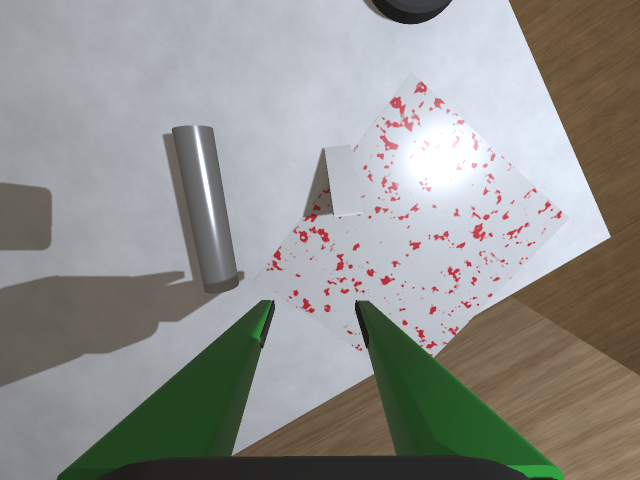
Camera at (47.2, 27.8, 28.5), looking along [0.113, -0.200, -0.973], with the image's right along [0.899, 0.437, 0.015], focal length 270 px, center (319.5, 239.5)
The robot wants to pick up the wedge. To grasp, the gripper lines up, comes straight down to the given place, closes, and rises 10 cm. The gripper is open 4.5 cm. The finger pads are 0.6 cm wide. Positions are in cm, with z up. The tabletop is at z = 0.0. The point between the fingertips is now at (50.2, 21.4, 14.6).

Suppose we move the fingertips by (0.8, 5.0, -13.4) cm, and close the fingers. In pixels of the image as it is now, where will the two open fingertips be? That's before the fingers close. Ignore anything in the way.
(321, 204) and (366, 205)

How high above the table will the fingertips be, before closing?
1.2 cm

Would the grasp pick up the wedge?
Yes.
